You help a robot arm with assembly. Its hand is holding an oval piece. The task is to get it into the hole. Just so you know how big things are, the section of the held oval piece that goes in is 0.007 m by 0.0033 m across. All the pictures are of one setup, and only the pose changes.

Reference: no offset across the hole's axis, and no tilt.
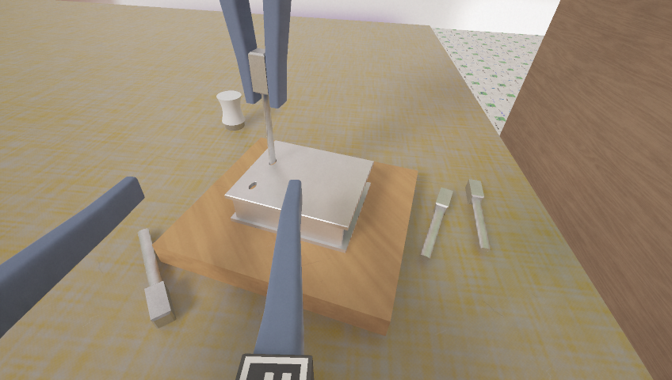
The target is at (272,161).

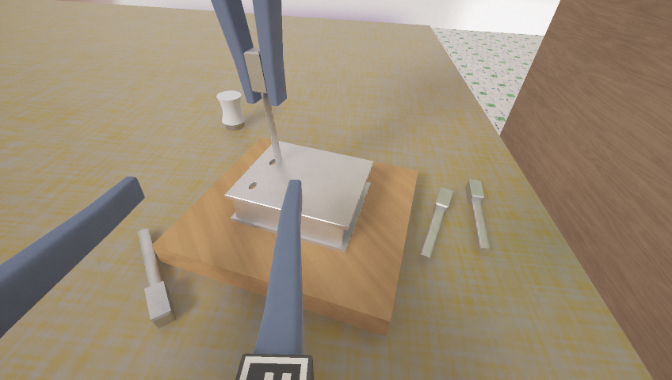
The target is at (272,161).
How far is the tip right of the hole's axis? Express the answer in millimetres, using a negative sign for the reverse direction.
4.4

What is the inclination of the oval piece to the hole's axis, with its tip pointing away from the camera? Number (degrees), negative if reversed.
-2

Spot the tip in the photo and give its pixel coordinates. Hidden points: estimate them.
(279,161)

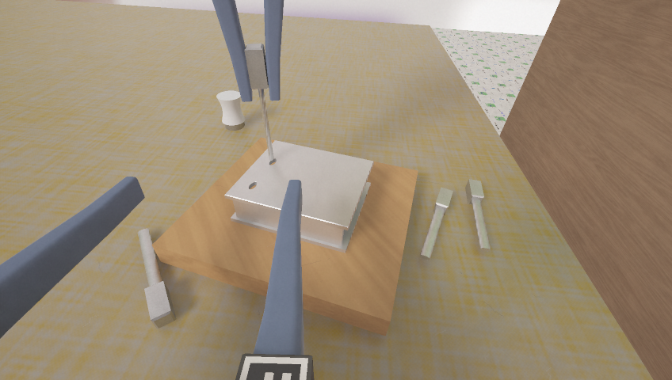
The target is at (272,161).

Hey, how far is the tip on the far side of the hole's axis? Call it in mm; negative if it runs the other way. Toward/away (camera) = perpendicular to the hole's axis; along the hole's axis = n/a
1.8

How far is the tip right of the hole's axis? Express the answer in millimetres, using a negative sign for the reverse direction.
-0.6

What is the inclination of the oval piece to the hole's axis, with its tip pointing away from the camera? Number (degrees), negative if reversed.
-1

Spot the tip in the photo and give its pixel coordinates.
(271,157)

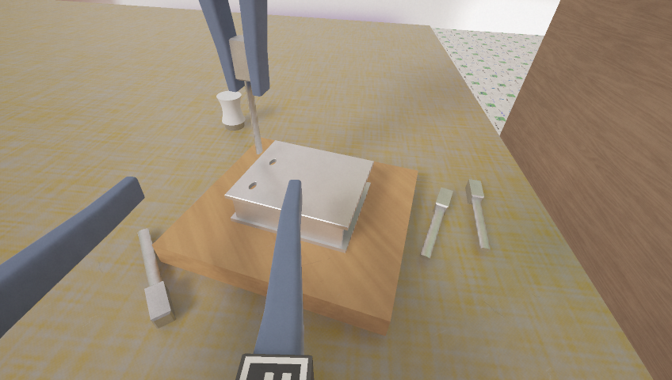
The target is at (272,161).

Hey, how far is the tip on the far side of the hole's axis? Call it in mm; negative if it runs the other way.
6.3

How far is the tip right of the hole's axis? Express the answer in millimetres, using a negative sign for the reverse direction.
-8.3

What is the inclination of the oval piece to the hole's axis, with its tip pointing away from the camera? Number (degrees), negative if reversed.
-2

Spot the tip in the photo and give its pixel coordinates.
(259,152)

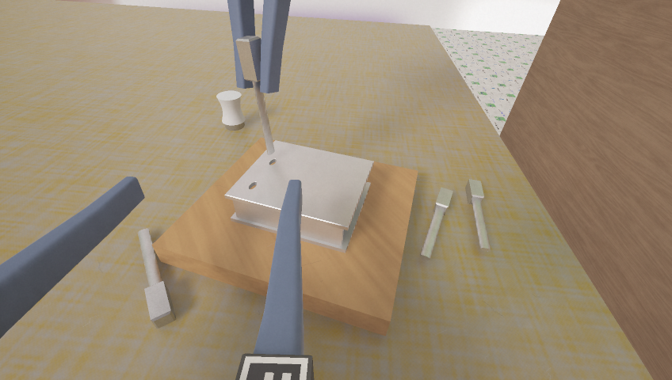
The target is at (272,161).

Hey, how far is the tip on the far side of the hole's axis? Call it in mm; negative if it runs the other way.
3.7

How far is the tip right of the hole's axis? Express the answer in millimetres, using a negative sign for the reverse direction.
-0.4

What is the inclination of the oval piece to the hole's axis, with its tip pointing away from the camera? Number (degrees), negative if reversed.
-4

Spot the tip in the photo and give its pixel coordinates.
(271,152)

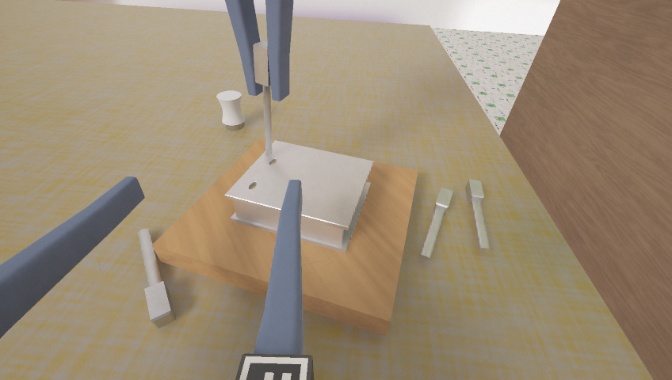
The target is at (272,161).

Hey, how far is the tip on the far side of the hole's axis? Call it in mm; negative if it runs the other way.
7.0

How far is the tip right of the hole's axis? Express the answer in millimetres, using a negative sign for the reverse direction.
-2.3

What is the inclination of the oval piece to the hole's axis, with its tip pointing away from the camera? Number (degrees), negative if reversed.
0

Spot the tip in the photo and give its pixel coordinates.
(268,154)

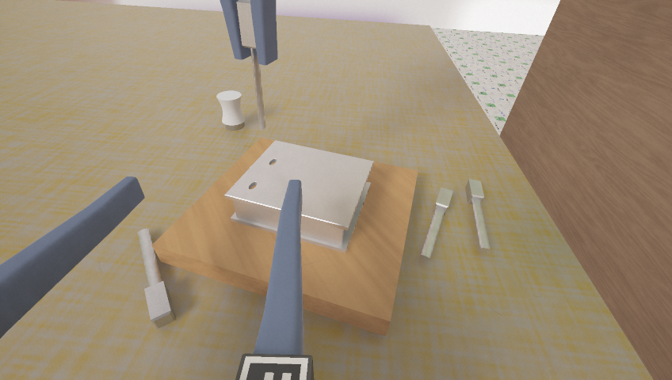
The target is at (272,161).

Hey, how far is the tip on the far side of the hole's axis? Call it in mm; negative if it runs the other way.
9.1

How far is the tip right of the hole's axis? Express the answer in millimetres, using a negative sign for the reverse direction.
-4.1

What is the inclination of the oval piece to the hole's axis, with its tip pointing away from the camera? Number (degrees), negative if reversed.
-2

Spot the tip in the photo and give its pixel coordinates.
(262,127)

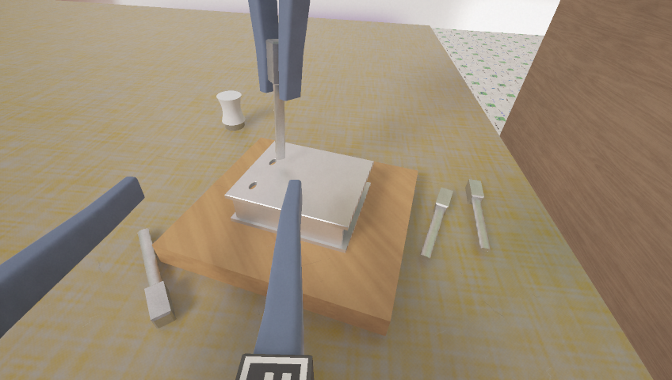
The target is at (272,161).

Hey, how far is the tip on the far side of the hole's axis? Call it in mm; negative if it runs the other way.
-4.5

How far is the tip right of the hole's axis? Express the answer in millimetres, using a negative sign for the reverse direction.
5.6

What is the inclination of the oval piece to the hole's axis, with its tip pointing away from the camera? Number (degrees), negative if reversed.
-5

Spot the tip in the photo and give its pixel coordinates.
(280,158)
